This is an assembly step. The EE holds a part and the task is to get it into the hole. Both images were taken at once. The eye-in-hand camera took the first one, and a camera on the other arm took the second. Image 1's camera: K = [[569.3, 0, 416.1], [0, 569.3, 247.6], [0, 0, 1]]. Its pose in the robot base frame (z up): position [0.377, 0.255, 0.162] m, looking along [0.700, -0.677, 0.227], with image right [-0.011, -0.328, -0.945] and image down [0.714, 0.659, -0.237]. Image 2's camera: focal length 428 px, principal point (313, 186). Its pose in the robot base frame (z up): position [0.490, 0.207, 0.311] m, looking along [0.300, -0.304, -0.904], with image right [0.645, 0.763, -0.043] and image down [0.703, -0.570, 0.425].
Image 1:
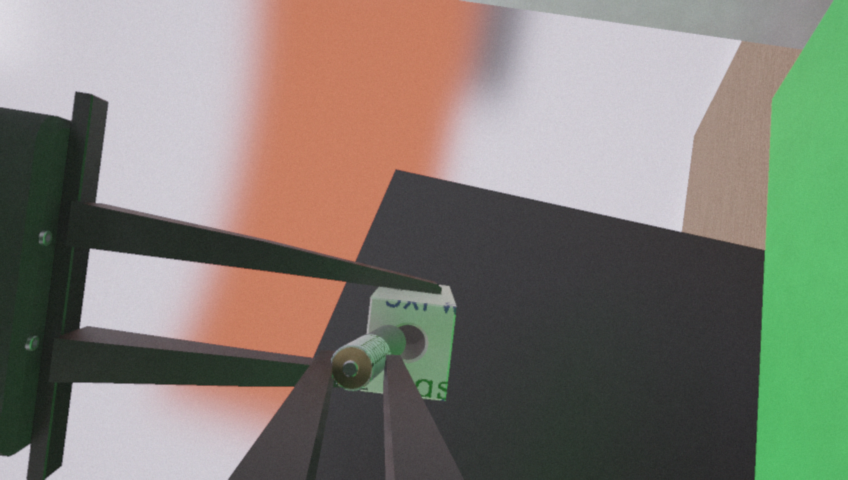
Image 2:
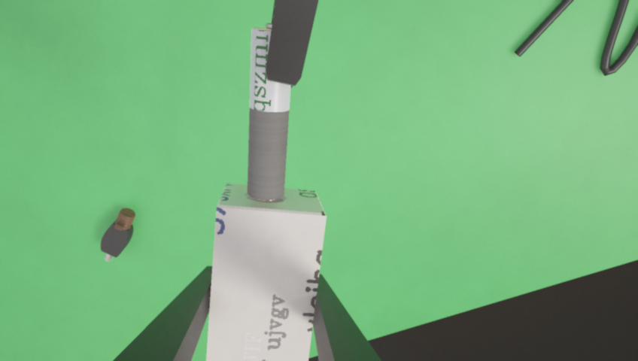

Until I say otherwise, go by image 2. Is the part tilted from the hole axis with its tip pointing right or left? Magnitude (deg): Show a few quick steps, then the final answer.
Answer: Tip at (265, 193)
30 mm back along its center line: (270, 86)
If it were straight, that would be at (275, 85)
The difference has a component of 5.1 px left
At about 3.83 px/mm, that's 5.1 / 3.83 = 1.3 mm
Its rear end leans asin(1.3 / 30) = 2° that way, so its tip points right
So: Right, 2°

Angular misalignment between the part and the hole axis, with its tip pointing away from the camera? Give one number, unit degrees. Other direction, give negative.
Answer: 8

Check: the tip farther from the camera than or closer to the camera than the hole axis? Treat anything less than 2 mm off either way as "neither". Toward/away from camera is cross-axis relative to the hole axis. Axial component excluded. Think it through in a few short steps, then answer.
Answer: Tip at (265, 193), hole at (265, 196)
Gap along the axis ≈ 2.3 mm
Pushed straight in, it lands at (265, 201)
Its miss has a component of 5.1 px closer to the camera
Scale that way ≈ 0.9 px/mm
Offset = 5.1 / 0.9 = 5.7 mm
So: Closer
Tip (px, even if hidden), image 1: (389, 341)
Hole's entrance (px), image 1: (407, 342)
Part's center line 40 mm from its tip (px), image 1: (355, 364)
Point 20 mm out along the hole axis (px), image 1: (405, 357)
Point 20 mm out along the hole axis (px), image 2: (271, 129)
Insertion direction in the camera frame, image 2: [-0.11, 0.97, 0.22]
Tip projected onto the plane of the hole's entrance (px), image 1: (389, 340)
